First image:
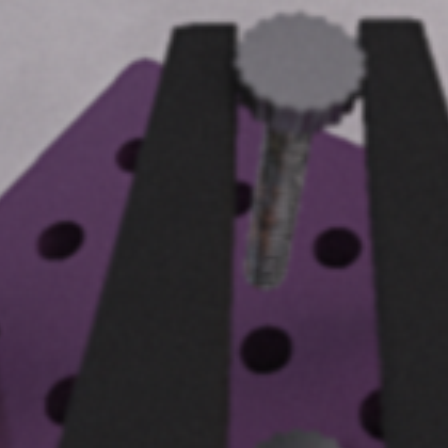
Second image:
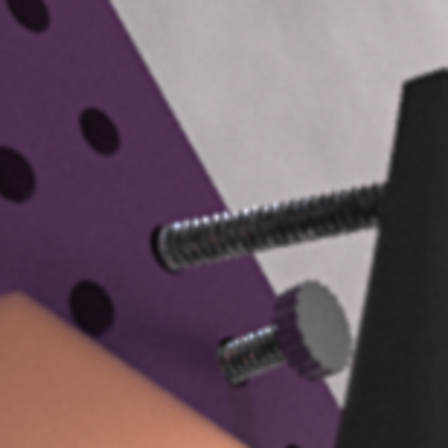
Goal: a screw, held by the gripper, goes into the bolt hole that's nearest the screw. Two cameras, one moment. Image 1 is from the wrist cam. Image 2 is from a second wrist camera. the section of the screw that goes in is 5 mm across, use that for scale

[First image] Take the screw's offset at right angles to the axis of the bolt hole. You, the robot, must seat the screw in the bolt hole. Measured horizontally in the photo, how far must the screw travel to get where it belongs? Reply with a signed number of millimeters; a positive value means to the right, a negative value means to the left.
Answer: -1.8 mm
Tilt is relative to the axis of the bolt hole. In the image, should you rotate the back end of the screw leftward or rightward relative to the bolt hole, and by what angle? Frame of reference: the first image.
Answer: Leftward, 11°
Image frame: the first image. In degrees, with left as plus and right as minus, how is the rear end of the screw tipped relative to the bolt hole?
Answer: -11°
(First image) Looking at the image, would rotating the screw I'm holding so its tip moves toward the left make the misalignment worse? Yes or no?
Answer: Yes
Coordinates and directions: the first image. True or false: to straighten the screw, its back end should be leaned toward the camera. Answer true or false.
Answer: false
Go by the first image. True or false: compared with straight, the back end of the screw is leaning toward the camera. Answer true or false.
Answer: true
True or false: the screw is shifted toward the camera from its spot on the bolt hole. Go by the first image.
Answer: False
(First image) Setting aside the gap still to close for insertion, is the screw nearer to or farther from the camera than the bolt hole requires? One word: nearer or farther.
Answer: farther
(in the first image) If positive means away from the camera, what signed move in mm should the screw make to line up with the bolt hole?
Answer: -4.5 mm
